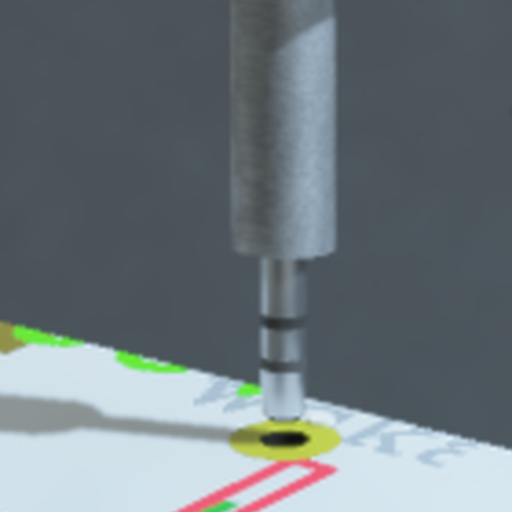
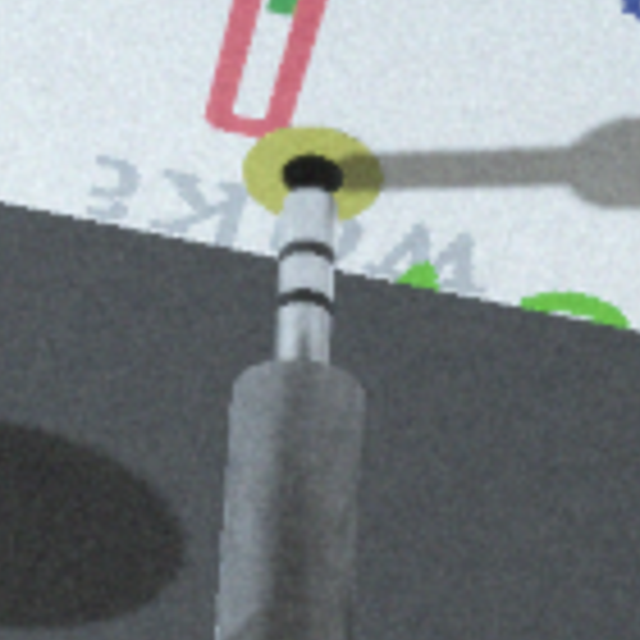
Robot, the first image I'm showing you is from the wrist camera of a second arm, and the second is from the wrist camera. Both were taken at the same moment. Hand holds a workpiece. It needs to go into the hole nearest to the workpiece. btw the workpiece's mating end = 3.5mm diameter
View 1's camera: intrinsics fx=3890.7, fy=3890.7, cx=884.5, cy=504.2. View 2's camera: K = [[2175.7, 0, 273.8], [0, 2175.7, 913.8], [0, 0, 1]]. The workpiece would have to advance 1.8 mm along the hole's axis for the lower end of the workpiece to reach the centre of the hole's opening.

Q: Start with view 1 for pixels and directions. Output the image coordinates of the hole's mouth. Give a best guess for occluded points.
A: [285, 440]
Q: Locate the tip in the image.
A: [284, 418]
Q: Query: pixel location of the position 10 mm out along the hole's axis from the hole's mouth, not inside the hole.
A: [281, 321]
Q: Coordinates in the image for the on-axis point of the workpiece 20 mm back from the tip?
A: [283, 172]
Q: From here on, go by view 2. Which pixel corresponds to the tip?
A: [310, 198]
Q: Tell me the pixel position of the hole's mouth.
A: [312, 176]
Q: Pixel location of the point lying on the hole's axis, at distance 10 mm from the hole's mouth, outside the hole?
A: [300, 304]
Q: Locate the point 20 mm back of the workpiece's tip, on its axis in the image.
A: [293, 481]
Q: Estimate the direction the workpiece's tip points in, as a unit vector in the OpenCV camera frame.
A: [0.06, -0.95, 0.30]
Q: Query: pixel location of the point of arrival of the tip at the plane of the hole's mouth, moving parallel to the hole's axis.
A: [312, 176]
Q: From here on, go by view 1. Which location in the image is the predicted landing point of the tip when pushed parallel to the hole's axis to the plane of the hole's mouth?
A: [284, 440]
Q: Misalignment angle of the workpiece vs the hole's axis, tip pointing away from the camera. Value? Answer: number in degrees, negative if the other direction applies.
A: -5
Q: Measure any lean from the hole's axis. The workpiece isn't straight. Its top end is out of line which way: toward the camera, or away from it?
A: away
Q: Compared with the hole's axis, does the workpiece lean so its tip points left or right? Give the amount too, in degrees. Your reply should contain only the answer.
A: 1 deg left
